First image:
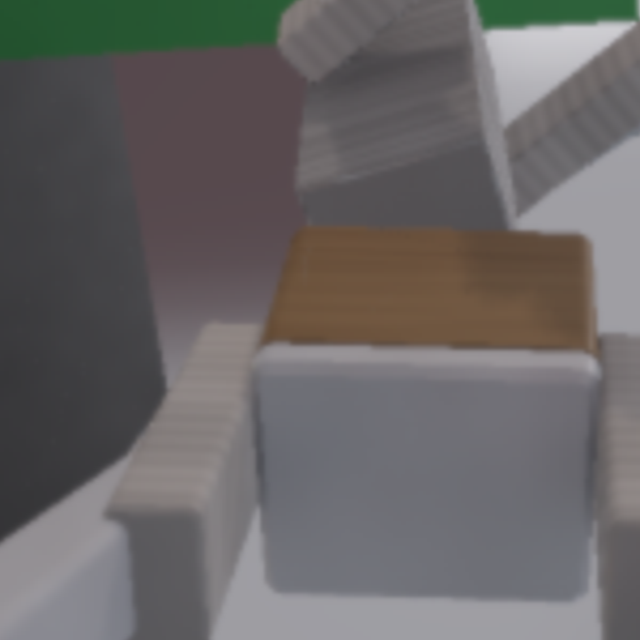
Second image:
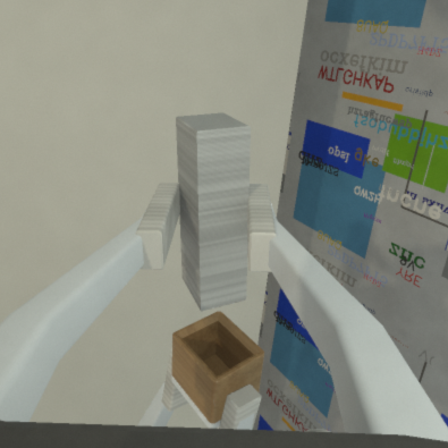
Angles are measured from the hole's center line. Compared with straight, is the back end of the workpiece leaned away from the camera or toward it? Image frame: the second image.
Away from the camera

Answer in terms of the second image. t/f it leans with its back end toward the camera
false

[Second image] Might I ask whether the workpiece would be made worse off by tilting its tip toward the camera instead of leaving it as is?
Yes

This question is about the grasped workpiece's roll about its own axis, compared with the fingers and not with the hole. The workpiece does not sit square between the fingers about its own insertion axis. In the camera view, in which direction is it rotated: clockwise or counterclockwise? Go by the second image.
Counterclockwise

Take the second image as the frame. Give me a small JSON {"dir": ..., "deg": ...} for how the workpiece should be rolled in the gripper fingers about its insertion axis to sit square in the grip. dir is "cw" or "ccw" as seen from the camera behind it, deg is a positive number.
{"dir": "cw", "deg": 24}

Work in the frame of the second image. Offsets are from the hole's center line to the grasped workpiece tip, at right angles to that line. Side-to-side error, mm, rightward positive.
-3.4 mm

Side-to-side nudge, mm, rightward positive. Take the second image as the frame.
3.4 mm

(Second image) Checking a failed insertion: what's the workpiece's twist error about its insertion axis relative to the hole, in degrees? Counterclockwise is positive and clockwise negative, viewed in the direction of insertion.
-16°

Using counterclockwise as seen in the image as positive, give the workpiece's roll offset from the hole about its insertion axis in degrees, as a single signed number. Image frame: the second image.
-16

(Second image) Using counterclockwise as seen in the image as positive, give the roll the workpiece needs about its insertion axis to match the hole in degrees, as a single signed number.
16

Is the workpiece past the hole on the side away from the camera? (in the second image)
Yes

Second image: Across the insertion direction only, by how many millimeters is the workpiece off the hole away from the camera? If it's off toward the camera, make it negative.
+3.3 mm

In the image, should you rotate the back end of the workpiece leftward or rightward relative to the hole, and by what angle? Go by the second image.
Rightward, 4°

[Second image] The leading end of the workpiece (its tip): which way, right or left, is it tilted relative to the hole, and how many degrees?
Right, 4°

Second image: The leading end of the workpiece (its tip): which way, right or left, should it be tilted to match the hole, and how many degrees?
Left, 4°
